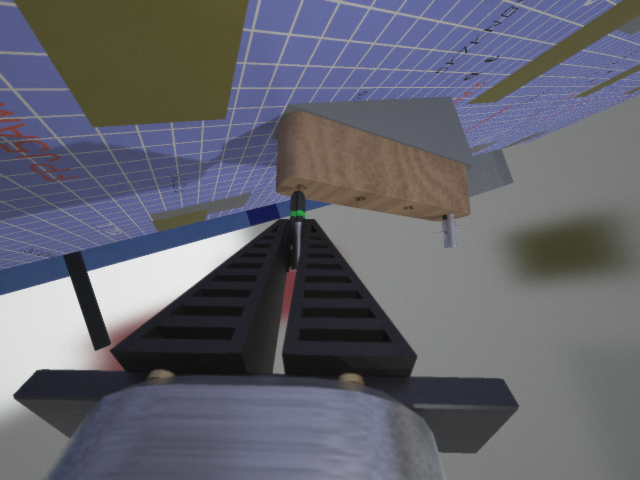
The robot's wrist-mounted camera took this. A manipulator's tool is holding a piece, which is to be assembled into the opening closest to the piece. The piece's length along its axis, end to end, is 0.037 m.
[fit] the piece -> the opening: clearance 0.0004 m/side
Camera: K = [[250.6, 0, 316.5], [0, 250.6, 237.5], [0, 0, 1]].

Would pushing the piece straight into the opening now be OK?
Yes. It's lined up and straight, so slide it straight in.

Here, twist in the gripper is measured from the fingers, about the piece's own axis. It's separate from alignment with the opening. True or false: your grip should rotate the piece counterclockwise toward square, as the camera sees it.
True

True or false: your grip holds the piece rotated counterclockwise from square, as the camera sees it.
False
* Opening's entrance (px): (298, 187)
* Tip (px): (298, 191)
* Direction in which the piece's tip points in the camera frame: [0.01, -0.98, 0.19]
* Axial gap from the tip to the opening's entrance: 2.3 mm
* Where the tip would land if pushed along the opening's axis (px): (298, 187)
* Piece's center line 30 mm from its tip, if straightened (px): (296, 253)
